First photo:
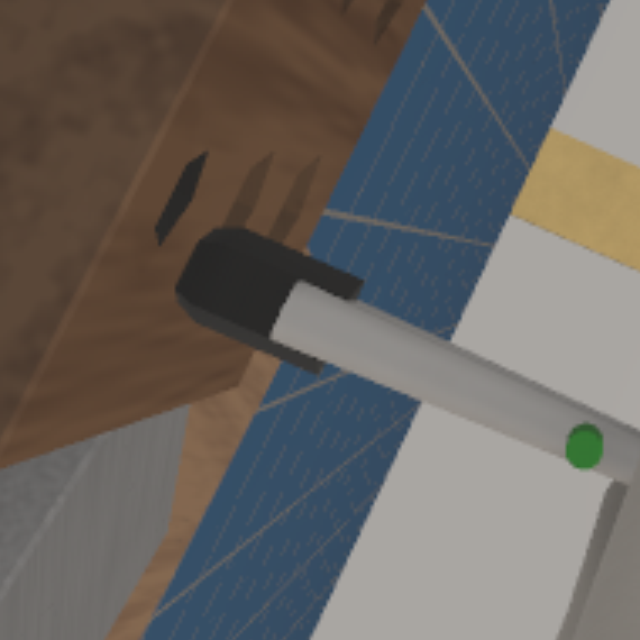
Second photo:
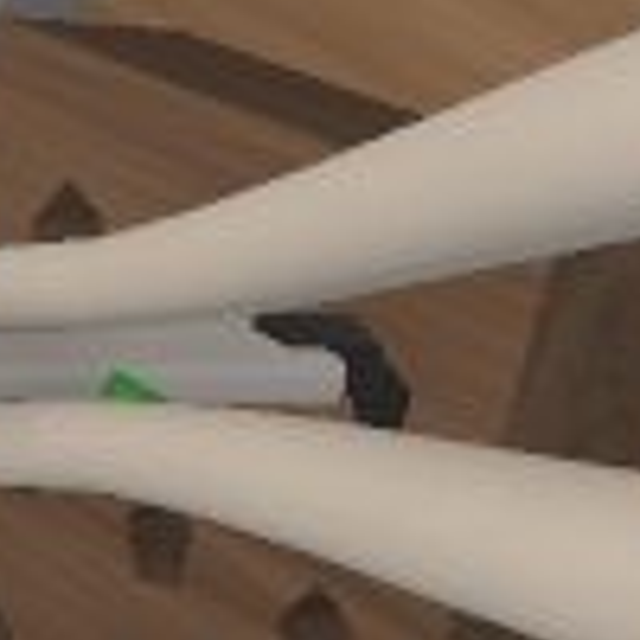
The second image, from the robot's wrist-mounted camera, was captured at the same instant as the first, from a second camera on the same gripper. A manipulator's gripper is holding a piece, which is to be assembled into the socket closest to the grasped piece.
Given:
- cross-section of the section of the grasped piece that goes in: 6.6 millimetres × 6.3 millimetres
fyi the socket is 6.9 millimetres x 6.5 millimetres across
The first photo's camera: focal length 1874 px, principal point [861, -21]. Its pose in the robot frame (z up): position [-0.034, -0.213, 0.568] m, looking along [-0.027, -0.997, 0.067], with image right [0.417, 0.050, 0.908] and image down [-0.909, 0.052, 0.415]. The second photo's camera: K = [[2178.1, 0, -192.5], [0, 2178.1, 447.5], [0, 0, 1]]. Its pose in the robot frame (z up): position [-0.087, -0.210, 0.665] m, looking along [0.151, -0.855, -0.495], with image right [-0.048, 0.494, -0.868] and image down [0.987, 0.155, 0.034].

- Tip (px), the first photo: [193, 264]
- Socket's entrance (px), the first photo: [180, 197]
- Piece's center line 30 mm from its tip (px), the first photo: [626, 453]
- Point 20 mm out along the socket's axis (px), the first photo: [471, 324]
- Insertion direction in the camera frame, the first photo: [-0.91, -0.41, -0.07]
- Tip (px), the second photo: [360, 358]
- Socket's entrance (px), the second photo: [379, 403]
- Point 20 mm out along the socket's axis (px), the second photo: [177, 410]
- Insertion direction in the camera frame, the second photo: [0.87, -0.03, 0.50]
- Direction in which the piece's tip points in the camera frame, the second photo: [0.86, -0.03, 0.50]
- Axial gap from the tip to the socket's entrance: 2.5 mm
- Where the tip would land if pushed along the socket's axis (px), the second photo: [384, 357]
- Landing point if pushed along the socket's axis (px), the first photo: [157, 248]

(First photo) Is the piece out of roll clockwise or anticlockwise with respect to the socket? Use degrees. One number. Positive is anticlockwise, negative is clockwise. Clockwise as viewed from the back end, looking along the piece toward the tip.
-1

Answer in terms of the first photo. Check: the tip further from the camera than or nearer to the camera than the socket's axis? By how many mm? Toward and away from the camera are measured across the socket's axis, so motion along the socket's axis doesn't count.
Further, 0.9 mm

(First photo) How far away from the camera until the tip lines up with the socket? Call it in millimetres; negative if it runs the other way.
-0.9

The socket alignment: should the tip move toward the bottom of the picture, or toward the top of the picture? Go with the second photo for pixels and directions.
Down

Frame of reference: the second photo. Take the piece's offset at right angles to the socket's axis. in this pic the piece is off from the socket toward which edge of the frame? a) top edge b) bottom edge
a
